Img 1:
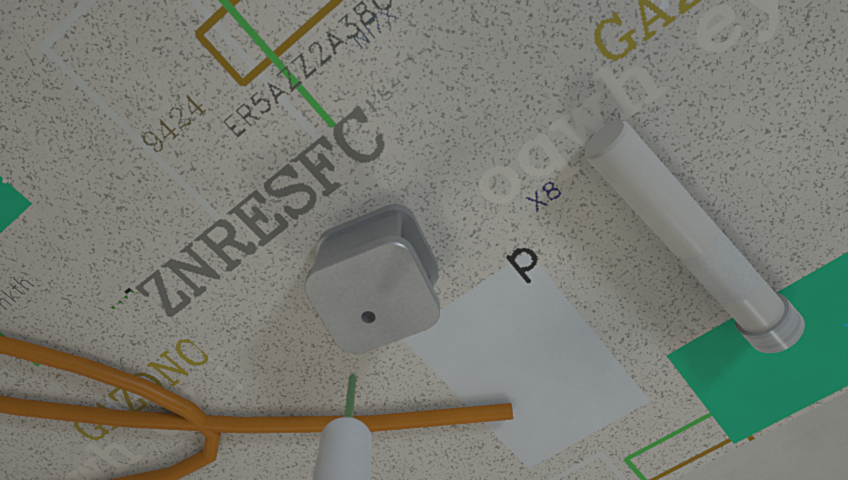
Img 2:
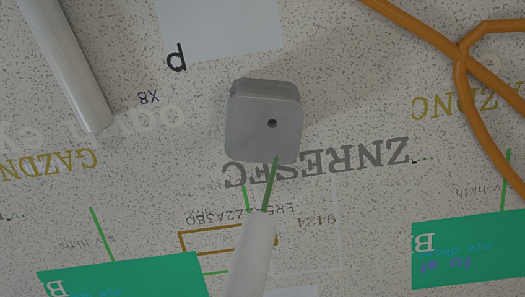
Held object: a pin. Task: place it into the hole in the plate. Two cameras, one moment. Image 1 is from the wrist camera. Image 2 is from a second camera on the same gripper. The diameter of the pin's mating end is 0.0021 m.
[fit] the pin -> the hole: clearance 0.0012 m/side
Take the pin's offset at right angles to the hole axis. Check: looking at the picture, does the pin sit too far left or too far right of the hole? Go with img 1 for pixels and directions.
Too far left
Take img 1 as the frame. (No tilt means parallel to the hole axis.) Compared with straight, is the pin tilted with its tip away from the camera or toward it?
It's tilted with its tip away from the camera.
